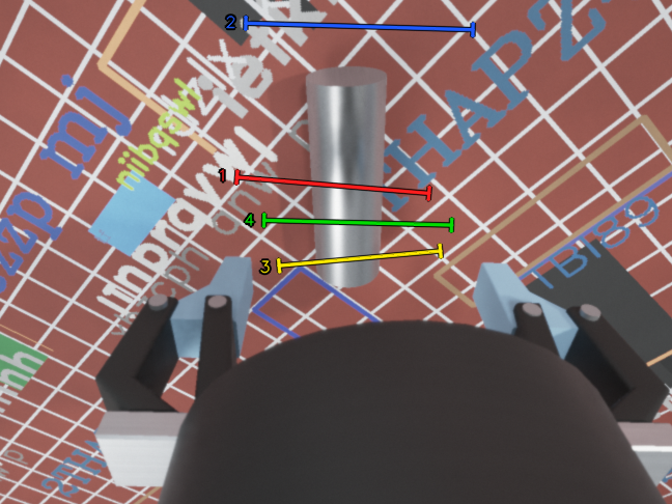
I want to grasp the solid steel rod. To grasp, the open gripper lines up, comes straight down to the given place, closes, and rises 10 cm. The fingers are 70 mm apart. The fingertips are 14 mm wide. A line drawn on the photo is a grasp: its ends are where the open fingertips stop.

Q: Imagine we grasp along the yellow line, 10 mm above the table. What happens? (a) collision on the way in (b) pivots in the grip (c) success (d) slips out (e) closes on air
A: c
